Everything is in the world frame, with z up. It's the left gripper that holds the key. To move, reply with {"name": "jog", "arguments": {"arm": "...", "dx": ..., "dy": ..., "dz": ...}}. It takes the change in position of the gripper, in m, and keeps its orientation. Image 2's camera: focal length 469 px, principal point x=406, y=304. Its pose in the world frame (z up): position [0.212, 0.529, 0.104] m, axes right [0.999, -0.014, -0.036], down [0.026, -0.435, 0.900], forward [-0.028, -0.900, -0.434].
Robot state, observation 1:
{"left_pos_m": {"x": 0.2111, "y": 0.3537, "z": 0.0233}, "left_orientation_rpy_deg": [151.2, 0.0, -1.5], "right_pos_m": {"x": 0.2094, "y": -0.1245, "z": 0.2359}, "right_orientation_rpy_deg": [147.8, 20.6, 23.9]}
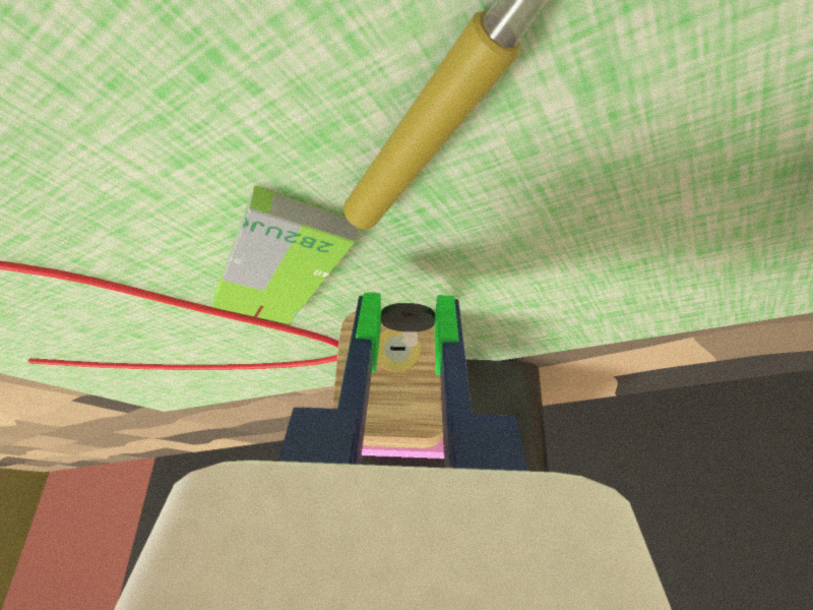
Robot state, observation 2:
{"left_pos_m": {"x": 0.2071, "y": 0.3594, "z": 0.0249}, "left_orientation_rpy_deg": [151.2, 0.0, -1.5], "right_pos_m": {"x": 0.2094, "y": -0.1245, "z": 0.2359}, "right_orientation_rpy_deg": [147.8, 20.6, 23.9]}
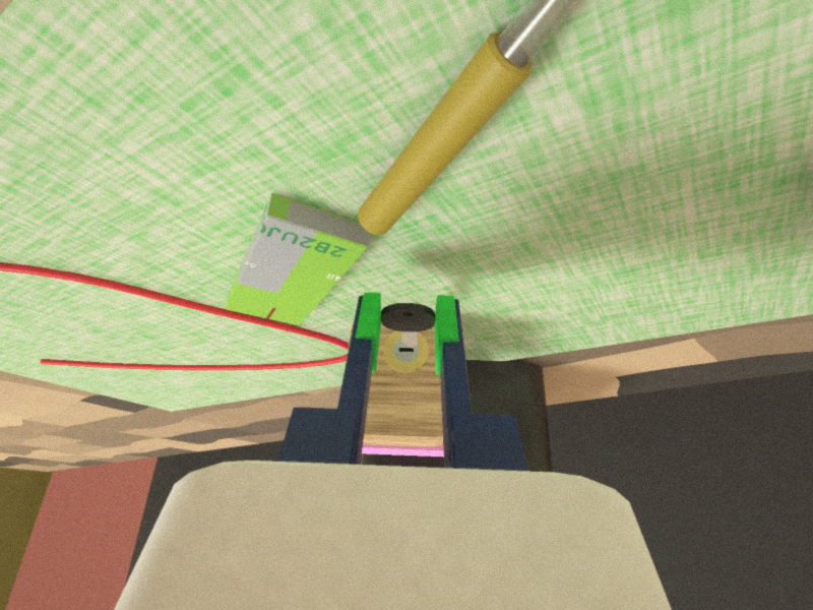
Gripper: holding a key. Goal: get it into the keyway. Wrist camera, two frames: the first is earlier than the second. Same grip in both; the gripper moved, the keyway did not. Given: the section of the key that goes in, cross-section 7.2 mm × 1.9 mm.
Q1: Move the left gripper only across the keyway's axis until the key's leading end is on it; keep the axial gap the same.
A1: {"name": "jog", "arguments": {"arm": "left", "dx": -0.0016, "dy": 0.0000, "dz": -0.0047}}

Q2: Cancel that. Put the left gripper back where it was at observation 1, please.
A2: {"name": "jog", "arguments": {"arm": "left", "dx": 0.0040, "dy": -0.0057, "dz": -0.0016}}
